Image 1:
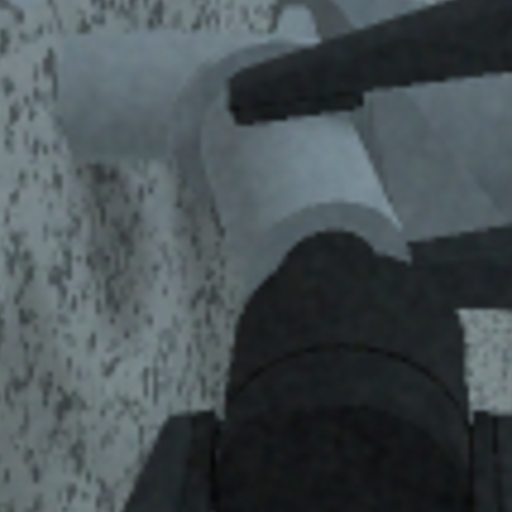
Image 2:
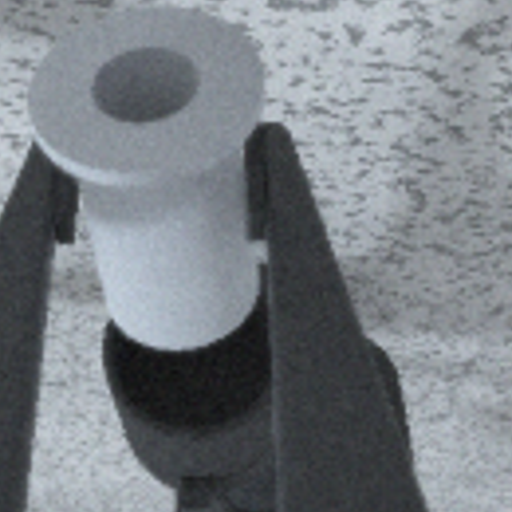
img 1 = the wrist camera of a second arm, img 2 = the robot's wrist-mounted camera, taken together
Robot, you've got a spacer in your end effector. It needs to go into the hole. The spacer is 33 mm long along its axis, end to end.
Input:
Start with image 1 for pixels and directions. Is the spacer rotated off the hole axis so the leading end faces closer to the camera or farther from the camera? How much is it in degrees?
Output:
1 degree farther
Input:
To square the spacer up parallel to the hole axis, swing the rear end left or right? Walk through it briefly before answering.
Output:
Leading end at (328, 275)
30 mm back along its center line: (275, 136)
If it were straight, that would be at (339, 141)
The difference has a component of 64.0 px left
At about 8.35 px/mm, that's 64.0 / 8.35 = 7.7 mm
Its rear end leans asin(7.7 / 30) = 15° that way, so its leading end points right
=> right
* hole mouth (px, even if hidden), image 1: (350, 346)
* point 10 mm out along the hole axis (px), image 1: (353, 291)
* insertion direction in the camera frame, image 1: [0.00, 0.51, -0.86]
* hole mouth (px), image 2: (194, 346)
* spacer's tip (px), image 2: (181, 285)
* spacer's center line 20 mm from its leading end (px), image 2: (160, 168)
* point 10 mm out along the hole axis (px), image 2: (188, 314)
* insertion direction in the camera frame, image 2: [0.07, 0.57, 0.82]
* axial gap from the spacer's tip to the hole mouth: 12.2 mm
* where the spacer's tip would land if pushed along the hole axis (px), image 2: (189, 325)
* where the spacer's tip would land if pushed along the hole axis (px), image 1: (322, 341)
